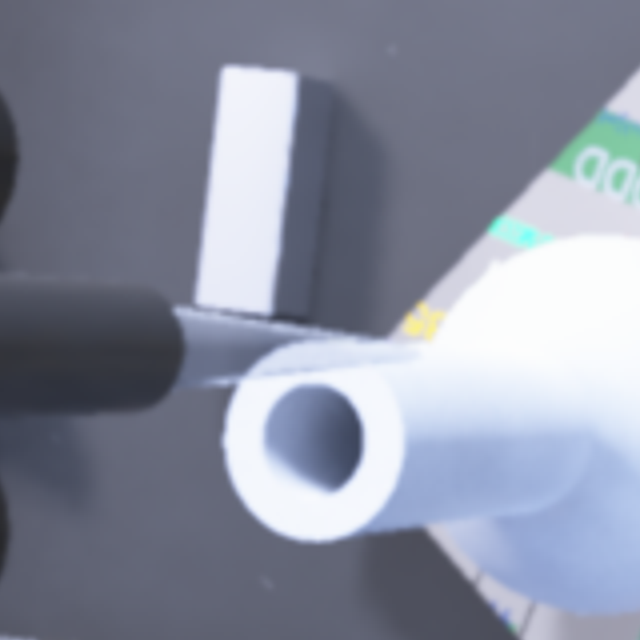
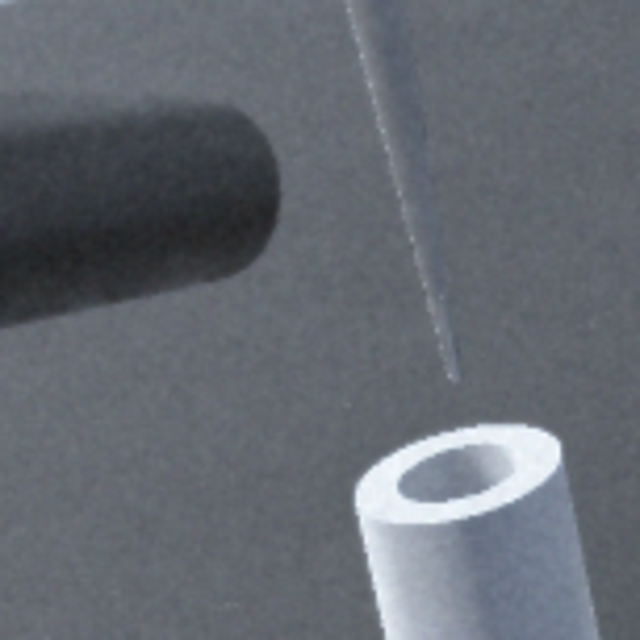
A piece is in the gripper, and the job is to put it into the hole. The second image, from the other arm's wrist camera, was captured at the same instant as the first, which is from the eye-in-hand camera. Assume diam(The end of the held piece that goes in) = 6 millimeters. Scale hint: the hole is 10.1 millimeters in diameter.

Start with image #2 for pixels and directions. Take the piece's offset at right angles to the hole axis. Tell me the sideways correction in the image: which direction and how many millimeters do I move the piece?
Left, 1 mm
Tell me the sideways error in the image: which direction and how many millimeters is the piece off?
Right, 1 mm
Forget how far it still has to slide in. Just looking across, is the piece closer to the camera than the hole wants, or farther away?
farther away
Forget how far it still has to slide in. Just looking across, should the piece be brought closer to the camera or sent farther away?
closer
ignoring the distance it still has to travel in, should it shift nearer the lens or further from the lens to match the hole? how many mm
nearer the lens, 13 mm
